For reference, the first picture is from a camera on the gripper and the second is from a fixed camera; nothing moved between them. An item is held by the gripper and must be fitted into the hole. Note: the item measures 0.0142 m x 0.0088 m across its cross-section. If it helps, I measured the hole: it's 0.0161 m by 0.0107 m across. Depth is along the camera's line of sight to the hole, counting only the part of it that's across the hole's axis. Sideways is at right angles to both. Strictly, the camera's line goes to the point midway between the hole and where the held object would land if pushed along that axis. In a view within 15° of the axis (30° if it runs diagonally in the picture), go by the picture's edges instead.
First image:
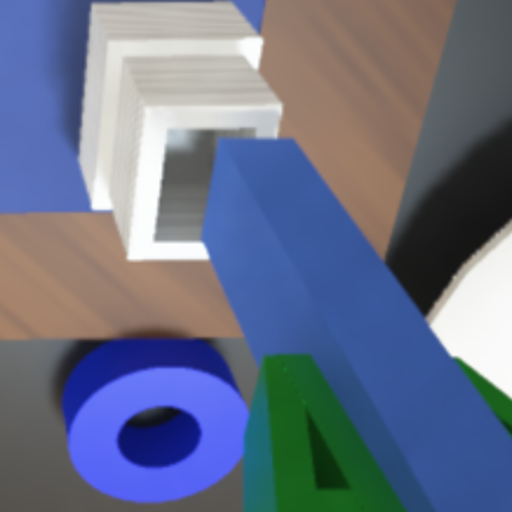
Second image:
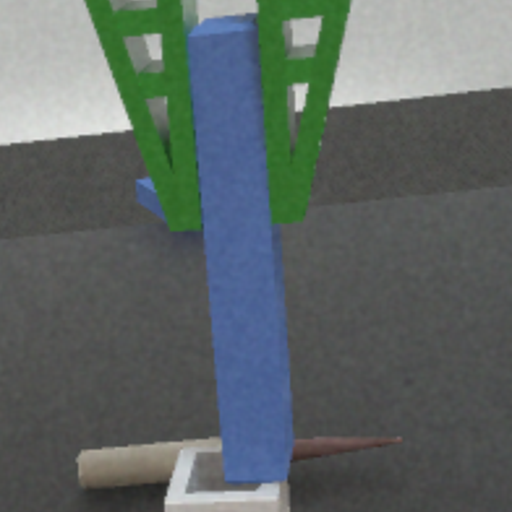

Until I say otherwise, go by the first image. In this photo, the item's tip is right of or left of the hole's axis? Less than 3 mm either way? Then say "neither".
Right

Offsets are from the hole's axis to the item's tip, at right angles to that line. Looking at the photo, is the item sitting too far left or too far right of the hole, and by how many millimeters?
Too far right, 4.3 mm

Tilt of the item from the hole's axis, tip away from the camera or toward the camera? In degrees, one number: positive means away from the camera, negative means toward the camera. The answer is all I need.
+1

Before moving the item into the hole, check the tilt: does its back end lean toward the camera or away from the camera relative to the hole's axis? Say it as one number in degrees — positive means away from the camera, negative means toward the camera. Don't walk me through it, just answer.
-1
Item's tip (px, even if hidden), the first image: [243, 187]
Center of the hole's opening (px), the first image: [202, 187]
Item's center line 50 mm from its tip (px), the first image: [414, 485]
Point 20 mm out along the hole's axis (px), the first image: [248, 278]
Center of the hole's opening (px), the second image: [226, 470]
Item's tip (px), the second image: [260, 467]
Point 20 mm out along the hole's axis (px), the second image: [216, 340]
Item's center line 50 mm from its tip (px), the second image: [234, 115]
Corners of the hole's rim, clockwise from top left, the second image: [195, 452], [266, 449], [259, 490], [184, 493]
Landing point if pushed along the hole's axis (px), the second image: [260, 469]
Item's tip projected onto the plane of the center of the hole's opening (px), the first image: [243, 186]

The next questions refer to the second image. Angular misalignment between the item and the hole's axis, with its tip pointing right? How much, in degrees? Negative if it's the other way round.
0
